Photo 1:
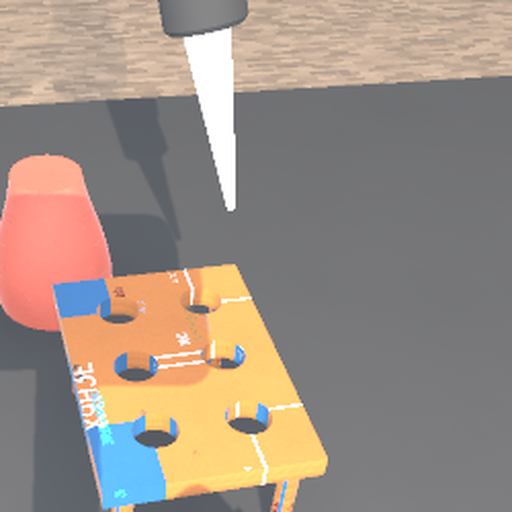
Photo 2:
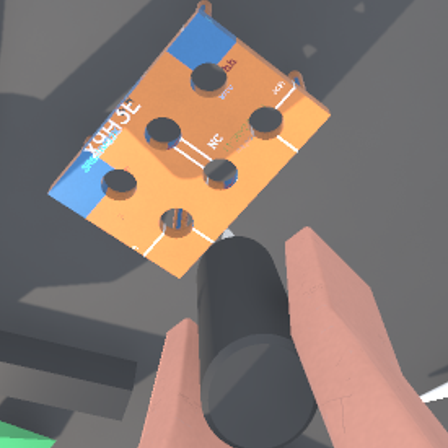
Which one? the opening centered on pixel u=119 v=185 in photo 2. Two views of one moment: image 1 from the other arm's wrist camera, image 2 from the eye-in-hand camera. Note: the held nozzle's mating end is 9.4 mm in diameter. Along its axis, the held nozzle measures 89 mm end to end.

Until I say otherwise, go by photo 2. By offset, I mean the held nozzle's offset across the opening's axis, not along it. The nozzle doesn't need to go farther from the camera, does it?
Yes, it does.
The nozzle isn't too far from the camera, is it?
No, it isn't.
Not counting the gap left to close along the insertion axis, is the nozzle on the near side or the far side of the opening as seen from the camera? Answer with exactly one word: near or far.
near
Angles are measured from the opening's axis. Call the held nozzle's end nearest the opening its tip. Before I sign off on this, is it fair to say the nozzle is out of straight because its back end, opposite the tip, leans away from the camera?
No
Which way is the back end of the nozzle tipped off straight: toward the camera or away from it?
The back end is tipped toward the camera.
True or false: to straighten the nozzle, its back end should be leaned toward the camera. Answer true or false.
false
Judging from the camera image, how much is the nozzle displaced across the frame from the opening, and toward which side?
31.6 mm toward the right
